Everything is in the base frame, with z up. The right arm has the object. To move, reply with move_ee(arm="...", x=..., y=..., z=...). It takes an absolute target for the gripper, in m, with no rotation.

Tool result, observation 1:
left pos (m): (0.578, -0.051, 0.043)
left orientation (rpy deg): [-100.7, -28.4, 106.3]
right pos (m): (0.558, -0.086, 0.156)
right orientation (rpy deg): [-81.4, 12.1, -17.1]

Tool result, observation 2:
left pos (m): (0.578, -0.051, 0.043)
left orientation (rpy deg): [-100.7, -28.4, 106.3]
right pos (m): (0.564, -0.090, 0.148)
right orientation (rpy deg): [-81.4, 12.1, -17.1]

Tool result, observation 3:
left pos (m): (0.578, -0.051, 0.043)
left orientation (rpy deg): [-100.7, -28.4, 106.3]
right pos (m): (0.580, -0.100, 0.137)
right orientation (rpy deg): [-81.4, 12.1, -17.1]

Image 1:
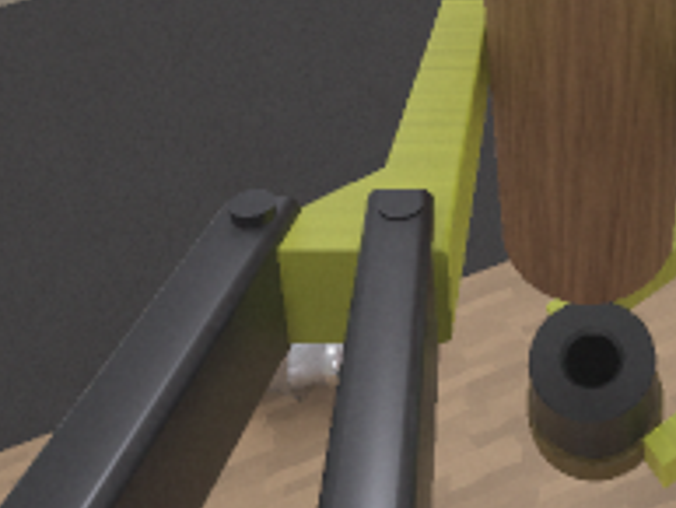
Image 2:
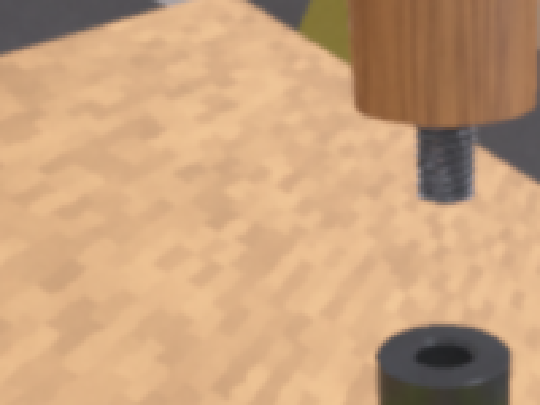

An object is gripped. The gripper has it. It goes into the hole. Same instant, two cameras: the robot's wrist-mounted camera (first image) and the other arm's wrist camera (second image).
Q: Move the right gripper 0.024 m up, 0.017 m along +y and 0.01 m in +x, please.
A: move_ee(arm="right", x=0.590, y=-0.083, z=0.161)
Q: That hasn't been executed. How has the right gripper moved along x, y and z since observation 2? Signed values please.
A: (0.016, -0.010, -0.011)
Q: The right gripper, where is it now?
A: (0.580, -0.100, 0.137)
